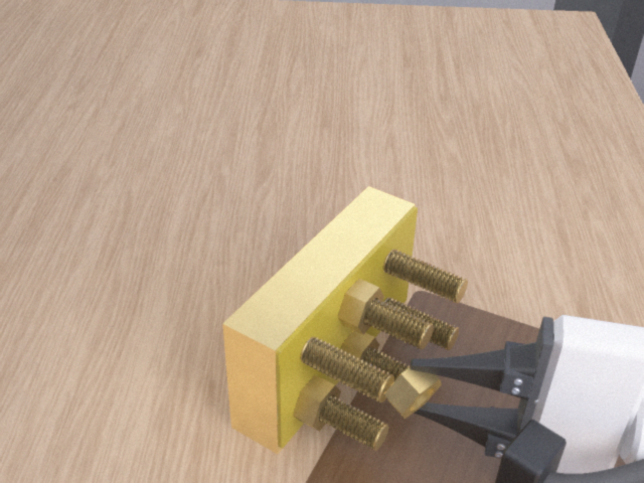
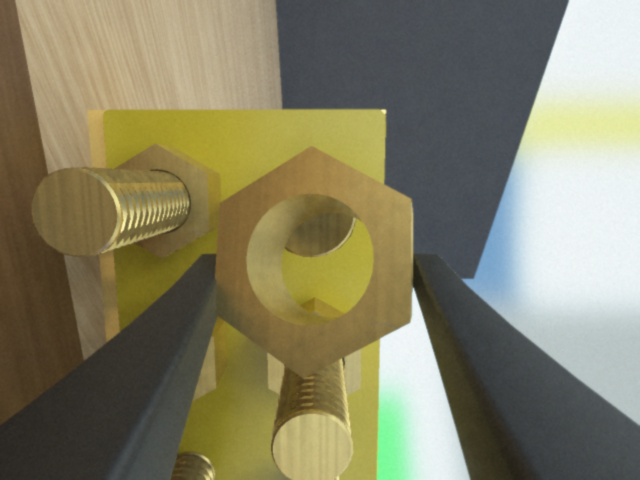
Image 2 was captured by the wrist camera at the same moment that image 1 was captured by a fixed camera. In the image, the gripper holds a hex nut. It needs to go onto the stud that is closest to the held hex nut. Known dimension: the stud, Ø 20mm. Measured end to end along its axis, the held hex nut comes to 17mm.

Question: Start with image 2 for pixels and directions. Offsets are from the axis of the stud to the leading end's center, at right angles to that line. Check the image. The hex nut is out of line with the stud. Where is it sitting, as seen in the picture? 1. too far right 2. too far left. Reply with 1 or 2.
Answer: 1
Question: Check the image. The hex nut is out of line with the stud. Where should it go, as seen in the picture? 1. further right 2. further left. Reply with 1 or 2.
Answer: 2
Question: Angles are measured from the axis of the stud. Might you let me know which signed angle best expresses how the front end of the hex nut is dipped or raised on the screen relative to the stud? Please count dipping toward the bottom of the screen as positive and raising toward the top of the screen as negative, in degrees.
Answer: +15°
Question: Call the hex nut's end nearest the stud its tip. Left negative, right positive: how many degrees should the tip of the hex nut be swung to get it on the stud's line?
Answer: -14°
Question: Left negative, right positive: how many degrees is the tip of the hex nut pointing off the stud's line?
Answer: 14°
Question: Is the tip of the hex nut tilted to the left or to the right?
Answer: The tip is tilted to the right.
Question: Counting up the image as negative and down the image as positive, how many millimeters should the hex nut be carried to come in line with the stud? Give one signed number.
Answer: -9.7 mm
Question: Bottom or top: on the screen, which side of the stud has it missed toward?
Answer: bottom
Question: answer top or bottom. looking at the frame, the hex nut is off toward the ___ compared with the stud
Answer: bottom
